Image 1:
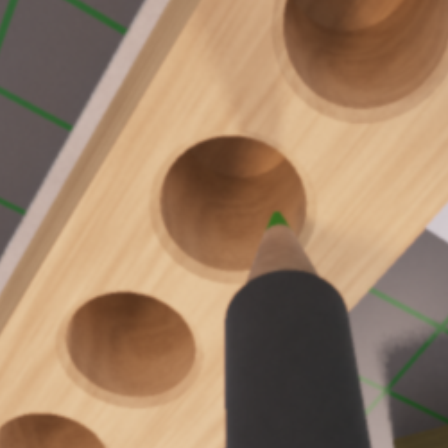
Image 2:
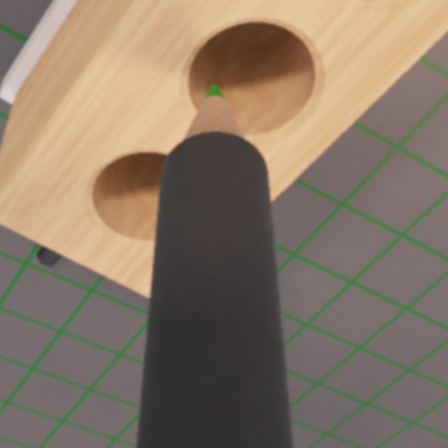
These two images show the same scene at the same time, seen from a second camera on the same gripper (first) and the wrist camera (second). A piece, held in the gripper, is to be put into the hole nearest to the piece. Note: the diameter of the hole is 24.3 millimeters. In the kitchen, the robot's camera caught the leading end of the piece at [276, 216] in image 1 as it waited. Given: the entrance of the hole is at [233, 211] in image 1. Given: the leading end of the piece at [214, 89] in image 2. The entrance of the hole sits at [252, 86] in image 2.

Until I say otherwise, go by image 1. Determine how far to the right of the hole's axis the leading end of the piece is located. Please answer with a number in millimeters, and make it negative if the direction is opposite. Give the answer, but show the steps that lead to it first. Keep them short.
Leading end at [276, 216], hole at [233, 211]
Gap along the axis ≈ 1.2 mm
Pushed straight in, it lands at [276, 212]
Its miss has a component of 43.8 px to the right
Scale that way ≈ 6.12 px/mm
Offset = 43.8 / 6.12 = 7.2 mm
Final answer: 7.2
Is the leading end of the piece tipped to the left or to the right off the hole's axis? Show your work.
Leading end at [276, 216]
50 mm back along its center line: [295, 425]
If it were straight, that would be at [278, 416]
The difference has a component of 18.1 px to the right
At about 8.23 px/mm, that's 18.1 / 8.23 = 2.2 mm
Its tail end leans asin(2.2 / 50) = 3° that way, so its leading end points to the left
Final answer: Left
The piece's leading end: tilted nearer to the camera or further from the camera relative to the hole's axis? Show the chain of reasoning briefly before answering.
If it were straight, the piece would be seen about 28° from end-on
It's seen about 30° from end-on
Its tail end leans 30 - 28 = 2° further from the camera, so its leading end points nearer to the camera
Final answer: Nearer
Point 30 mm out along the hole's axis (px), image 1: [225, 315]
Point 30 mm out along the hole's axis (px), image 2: [266, 181]
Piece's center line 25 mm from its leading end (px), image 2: [214, 163]
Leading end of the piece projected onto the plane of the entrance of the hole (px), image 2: [214, 85]
